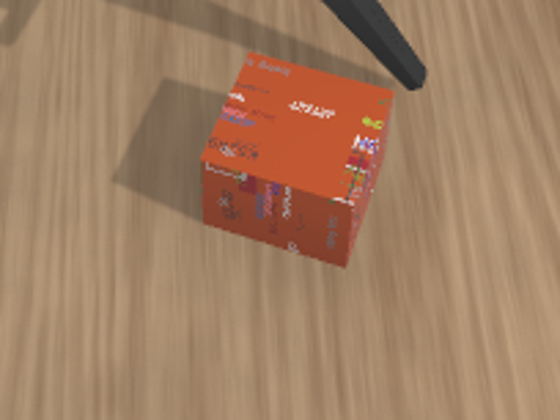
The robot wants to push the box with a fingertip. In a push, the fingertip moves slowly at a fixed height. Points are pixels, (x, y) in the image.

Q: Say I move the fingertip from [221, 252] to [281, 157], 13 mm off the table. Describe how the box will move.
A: It slides, and turns clockwise by about 30° (seen from above).
